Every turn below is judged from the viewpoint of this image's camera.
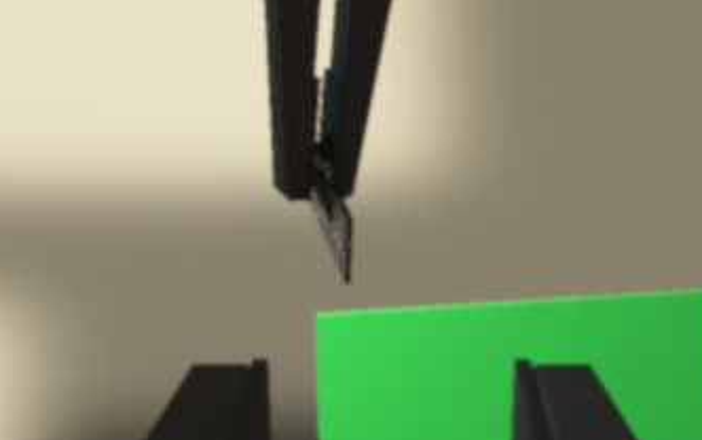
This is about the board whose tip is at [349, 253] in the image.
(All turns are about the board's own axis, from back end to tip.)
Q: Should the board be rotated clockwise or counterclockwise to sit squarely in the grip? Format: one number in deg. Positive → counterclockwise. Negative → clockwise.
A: -15
